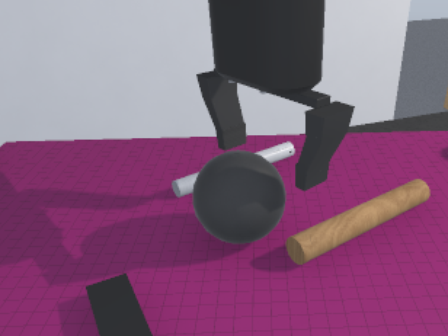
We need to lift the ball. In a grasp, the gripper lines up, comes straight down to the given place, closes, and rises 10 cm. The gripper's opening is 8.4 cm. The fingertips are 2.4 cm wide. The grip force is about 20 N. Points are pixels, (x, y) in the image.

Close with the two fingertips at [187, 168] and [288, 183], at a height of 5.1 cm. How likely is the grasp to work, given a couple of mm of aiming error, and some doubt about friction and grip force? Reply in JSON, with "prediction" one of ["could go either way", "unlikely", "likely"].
{"prediction": "could go either way"}
